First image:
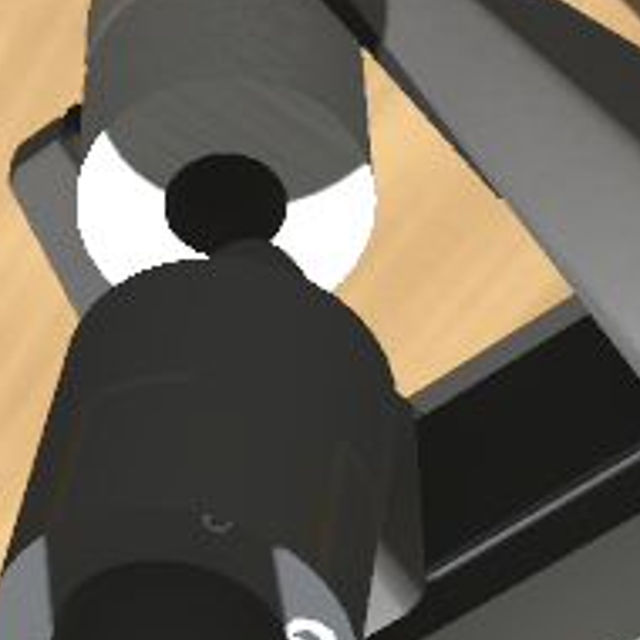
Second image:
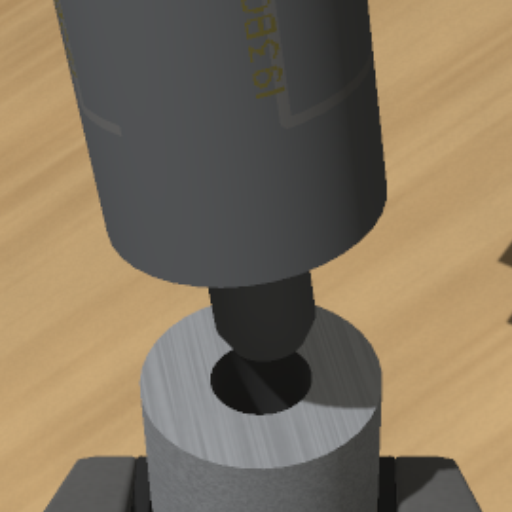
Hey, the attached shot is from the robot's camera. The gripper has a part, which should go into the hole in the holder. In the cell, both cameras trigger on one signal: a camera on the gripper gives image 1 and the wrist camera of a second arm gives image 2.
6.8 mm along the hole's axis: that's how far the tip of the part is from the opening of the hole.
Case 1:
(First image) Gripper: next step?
Tilt the part's rear end 8 deg right, pivoting on its tip. Shift the part 2 mm left and 1 mm towards the camera. Then slide it straight in.
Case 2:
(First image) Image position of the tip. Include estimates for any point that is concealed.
(256, 277)
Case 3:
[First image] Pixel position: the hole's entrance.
(225, 206)
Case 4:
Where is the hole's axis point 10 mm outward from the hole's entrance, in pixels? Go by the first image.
(226, 290)
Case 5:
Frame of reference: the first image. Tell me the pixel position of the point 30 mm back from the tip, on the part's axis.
(190, 568)
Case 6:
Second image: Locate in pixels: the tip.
(268, 337)
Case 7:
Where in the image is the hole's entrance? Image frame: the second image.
(261, 378)
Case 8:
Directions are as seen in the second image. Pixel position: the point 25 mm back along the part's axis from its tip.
(223, 65)
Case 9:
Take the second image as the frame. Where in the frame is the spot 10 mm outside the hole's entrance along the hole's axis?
(258, 290)
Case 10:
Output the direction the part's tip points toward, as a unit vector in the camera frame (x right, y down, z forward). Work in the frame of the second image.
[0.11, 0.80, 0.59]
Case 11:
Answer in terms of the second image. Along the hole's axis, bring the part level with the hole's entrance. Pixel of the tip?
(270, 396)
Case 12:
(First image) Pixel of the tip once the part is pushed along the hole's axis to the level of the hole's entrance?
(254, 219)
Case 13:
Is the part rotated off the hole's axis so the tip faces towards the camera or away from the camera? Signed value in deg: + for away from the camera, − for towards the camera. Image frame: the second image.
-5
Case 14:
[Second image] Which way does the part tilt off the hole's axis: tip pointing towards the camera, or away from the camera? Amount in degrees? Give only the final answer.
towards, 5 deg
